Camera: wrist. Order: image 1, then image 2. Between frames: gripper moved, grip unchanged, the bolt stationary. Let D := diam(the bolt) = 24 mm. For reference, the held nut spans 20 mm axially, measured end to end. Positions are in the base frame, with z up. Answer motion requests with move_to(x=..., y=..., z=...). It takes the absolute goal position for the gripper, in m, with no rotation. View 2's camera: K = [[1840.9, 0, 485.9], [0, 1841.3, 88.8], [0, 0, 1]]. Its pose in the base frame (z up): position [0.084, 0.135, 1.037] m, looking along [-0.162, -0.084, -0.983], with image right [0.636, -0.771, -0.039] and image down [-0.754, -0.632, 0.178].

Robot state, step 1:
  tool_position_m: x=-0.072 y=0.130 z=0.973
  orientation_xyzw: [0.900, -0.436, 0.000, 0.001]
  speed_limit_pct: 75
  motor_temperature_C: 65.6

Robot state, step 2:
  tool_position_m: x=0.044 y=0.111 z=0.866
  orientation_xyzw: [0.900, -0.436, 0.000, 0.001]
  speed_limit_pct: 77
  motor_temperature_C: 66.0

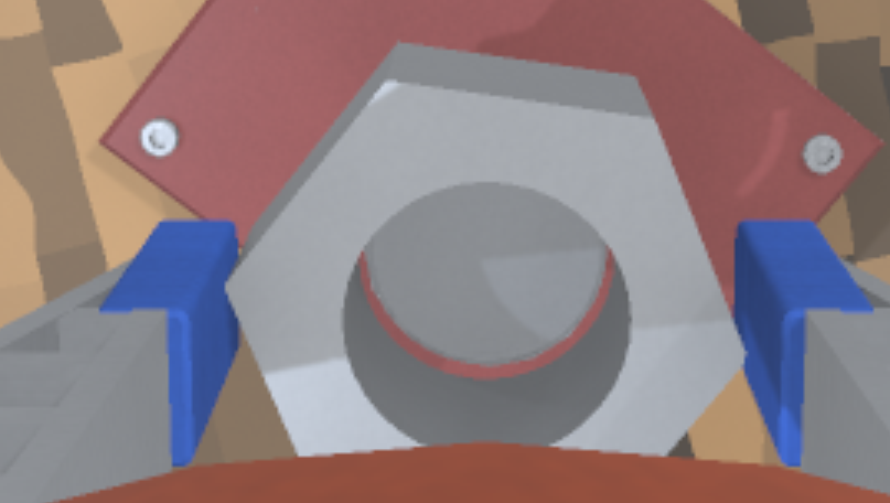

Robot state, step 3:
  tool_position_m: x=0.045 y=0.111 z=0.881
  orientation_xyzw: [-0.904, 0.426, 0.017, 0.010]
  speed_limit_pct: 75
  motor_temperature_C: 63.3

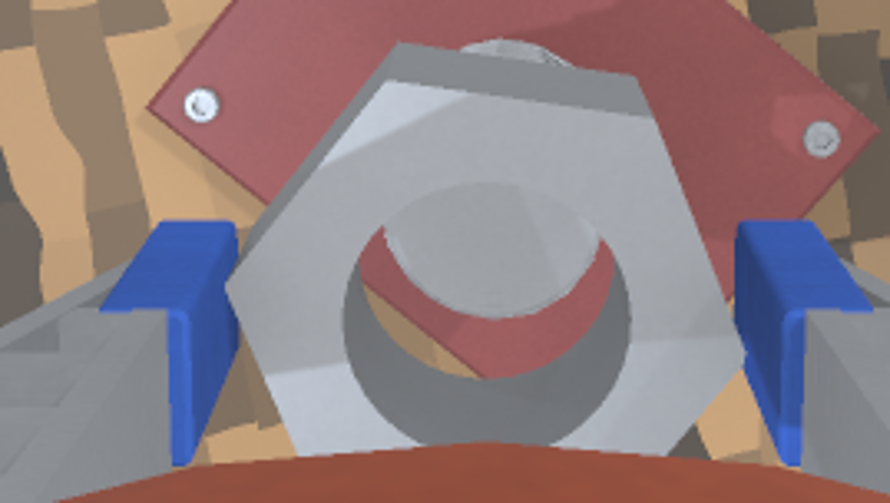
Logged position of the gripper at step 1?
x=-0.072 y=0.130 z=0.973
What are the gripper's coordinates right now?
x=0.045 y=0.111 z=0.881
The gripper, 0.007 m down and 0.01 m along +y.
move_to(x=0.045, y=0.121, z=0.874)
